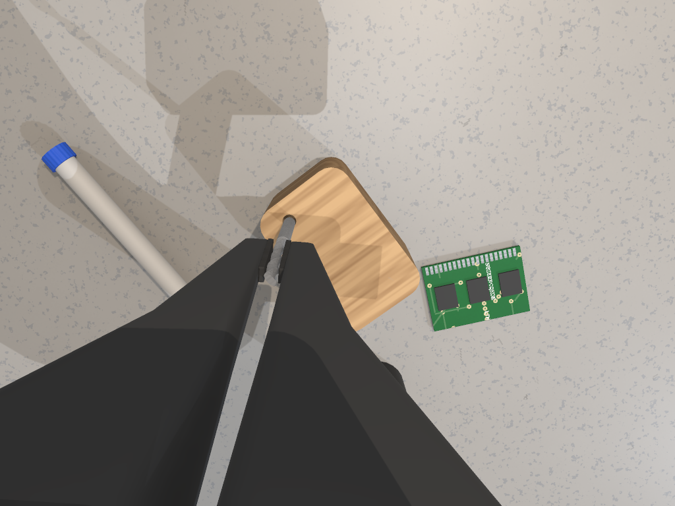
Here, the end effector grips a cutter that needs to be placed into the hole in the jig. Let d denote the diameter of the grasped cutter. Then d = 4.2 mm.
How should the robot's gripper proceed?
It's lined up and straight, so slide it straight in.
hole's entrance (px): (289, 221)
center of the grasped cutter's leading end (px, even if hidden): (289, 222)
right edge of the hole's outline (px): (296, 221)
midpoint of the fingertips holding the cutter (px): (279, 245)
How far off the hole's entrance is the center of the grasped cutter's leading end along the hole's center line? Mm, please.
Can't tell exactly from nearly end-on: roughly 0 to 9 mm. A side view would settle it.
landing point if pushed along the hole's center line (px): (289, 221)
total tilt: 0°
